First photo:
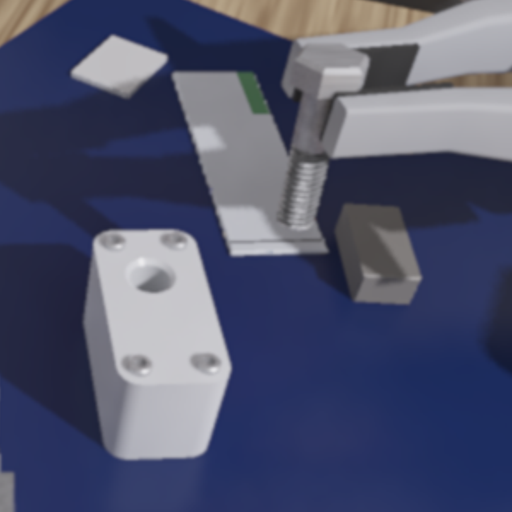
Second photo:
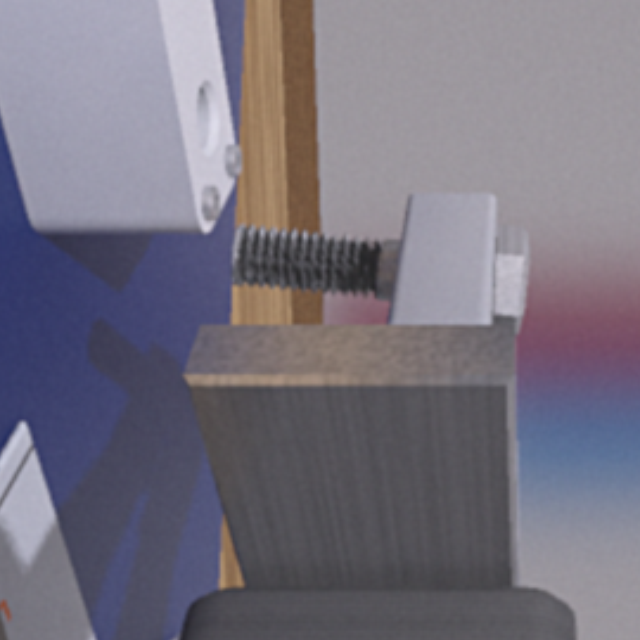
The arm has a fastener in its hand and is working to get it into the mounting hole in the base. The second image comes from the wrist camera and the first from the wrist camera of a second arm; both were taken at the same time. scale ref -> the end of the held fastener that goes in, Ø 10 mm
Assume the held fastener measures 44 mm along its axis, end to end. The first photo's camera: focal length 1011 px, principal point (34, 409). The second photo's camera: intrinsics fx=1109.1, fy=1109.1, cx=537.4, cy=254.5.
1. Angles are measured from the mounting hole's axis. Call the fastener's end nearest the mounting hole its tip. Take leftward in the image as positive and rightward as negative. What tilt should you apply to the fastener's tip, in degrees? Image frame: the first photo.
4°

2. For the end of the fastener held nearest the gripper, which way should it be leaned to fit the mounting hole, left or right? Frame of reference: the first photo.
right

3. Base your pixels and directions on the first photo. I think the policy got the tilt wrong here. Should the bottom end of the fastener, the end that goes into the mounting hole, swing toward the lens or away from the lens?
away

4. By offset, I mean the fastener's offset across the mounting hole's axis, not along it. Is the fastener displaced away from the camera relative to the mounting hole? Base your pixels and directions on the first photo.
Yes

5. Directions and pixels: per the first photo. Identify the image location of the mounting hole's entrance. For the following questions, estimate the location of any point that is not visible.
(150, 275)

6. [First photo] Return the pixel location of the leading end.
(294, 220)

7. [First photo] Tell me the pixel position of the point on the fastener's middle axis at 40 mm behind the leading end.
(328, 73)

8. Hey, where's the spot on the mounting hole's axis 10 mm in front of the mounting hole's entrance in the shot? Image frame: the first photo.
(156, 246)

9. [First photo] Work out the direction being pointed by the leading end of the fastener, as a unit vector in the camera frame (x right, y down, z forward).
[-0.03, 0.74, 0.68]

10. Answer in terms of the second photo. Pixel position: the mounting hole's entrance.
(208, 118)

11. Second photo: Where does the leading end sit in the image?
(236, 254)

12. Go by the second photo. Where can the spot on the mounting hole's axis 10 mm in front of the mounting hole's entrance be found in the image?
(263, 118)

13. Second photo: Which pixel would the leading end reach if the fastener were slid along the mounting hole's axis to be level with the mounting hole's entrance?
(152, 254)

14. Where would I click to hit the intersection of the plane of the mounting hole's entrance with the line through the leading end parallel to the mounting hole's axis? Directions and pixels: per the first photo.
(282, 258)
